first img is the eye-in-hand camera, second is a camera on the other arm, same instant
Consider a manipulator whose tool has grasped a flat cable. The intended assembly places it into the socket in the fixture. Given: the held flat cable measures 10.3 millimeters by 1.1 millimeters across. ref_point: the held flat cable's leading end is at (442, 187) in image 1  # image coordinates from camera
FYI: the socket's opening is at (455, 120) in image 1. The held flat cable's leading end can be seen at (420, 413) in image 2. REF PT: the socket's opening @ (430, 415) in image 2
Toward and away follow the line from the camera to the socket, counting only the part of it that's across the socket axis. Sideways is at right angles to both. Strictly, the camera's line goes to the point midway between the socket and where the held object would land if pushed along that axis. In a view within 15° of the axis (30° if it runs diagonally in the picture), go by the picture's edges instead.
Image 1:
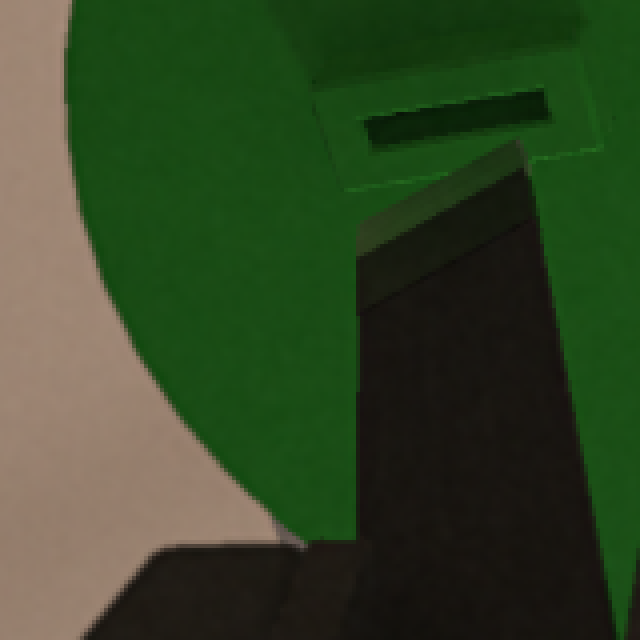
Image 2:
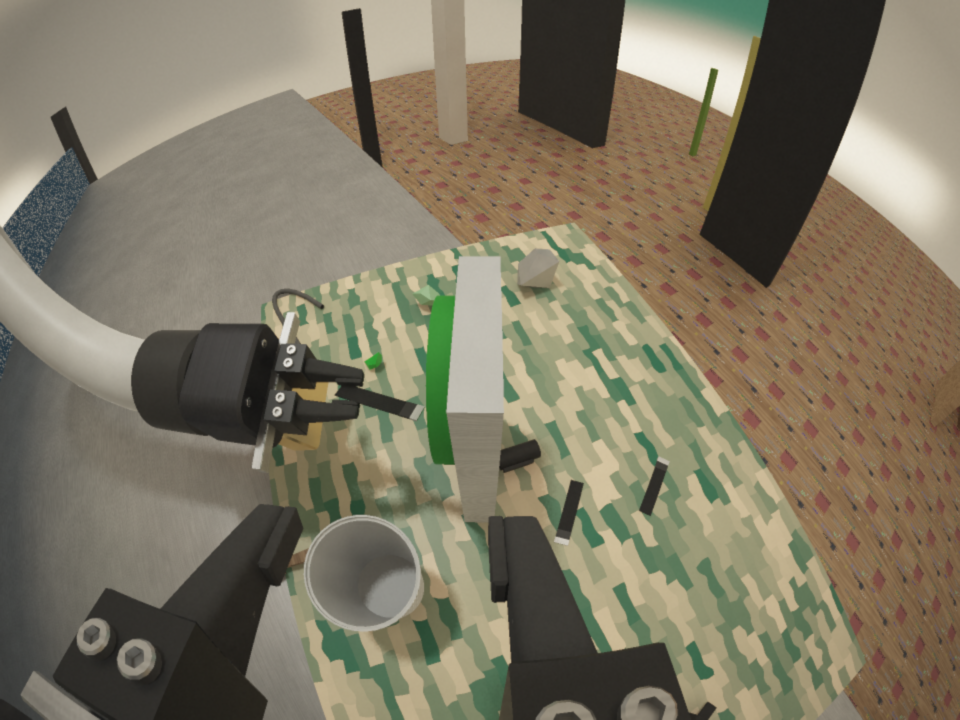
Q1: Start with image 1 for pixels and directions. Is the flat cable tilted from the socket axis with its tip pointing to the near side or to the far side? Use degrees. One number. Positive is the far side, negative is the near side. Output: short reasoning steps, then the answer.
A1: Tip at (442, 187)
30 mm back along its center line: (469, 507)
If it were straight, that would be at (267, 567)
The difference has a component of 104.5 px to the near side
At about 19.01 px/mm, that's 104.5 / 19.01 = 5.5 mm
Its tail end leans asin(5.5 / 30) = 11° that way, so its tip points to the far side
=> 11

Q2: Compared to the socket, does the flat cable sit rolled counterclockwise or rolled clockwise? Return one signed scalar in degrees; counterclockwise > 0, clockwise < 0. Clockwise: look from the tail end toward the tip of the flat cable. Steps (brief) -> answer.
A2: Across its tip, its midline runs from (362, 231) to (521, 143)
Matched to the socket, that would run from (353, 214) to (529, 161)
So it's rolled about 14° counterclockwise
=> 14

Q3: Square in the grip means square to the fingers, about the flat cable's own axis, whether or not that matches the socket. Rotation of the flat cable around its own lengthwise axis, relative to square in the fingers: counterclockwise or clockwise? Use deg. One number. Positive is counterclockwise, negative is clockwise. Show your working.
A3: Across its tip, its midline runs from (362, 231) to (521, 143)
Square in the fingers, that would run from (350, 199) to (532, 176)
So it's rolled about 25° counterclockwise
=> 25

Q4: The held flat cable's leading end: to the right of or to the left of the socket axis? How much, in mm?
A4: 1.0 mm right

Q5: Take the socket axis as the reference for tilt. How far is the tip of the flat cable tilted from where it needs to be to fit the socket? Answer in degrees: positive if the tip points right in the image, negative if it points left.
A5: -13°

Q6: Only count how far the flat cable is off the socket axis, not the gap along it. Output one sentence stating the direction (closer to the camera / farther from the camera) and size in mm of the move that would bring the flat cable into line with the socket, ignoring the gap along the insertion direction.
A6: Move it 1.6 mm closer to the camera.
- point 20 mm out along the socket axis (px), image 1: (358, 320)
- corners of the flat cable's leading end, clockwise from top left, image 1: (357, 224), (517, 136), (526, 151), (367, 238)
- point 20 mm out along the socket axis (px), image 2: (391, 414)
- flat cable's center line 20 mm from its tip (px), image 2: (385, 403)
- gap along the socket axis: 4.6 mm
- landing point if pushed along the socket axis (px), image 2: (429, 414)
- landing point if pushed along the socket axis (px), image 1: (461, 147)
